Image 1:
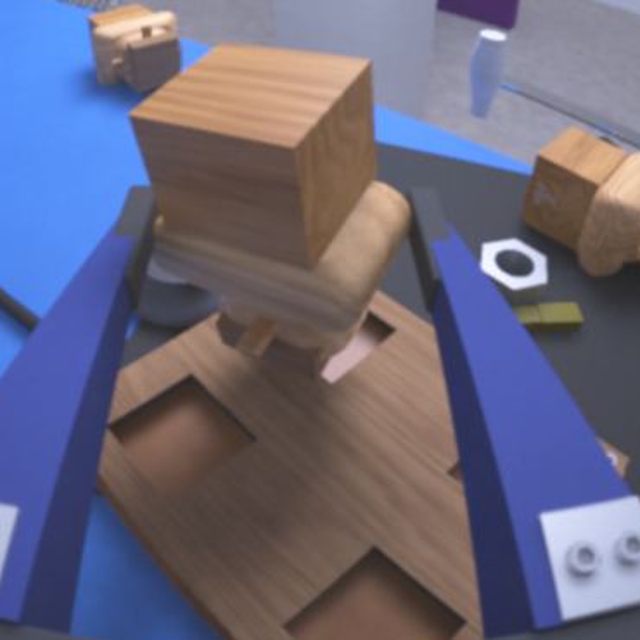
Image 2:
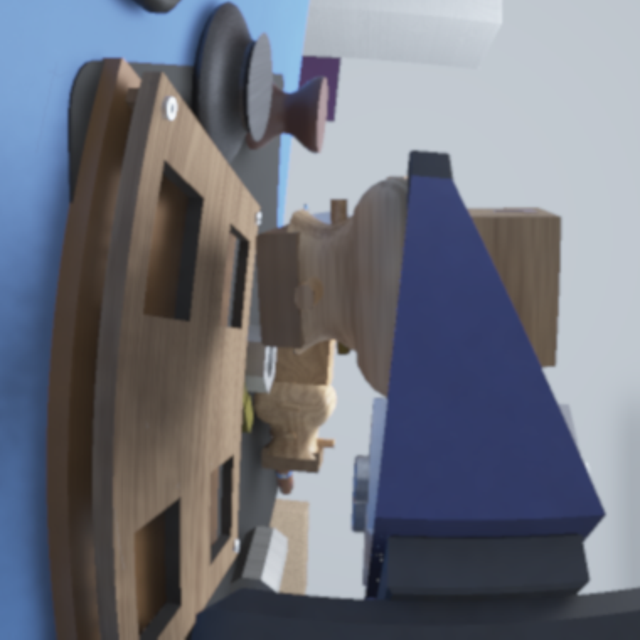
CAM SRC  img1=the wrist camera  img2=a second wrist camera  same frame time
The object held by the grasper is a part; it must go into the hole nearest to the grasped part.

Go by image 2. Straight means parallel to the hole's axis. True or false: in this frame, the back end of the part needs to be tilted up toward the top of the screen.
False
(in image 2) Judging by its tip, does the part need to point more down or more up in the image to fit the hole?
up
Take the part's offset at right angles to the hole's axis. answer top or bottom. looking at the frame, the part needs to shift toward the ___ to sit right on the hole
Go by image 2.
bottom
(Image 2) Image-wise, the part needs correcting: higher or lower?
Lower
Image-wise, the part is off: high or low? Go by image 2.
High
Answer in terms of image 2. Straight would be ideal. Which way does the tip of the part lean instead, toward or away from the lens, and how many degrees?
Away from the lens, 8°
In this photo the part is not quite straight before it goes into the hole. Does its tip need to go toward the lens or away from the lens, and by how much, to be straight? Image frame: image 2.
Toward the lens, 8°
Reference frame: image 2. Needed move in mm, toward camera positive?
-17.2 mm
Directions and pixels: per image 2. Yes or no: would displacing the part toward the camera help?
No
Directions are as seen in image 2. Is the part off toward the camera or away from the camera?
toward the camera
